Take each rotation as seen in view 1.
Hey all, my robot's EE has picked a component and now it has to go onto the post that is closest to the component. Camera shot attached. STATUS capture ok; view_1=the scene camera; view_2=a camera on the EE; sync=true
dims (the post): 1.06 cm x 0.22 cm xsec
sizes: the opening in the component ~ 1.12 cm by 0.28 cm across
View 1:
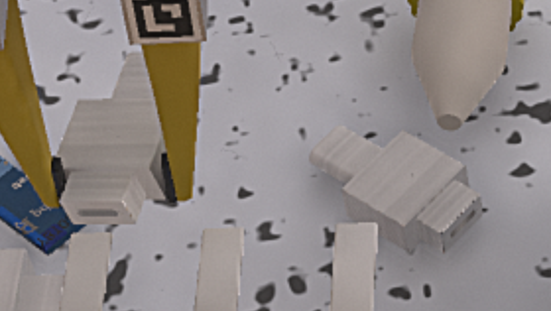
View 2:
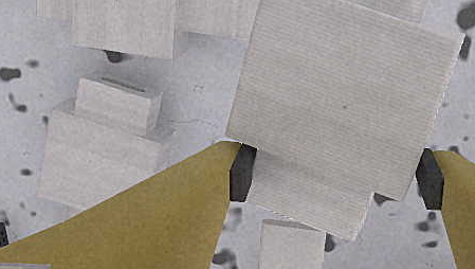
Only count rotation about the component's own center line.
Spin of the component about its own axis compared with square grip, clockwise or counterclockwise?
Counterclockwise

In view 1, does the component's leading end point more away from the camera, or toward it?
Toward

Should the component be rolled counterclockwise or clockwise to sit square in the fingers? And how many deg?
Clockwise, 13°
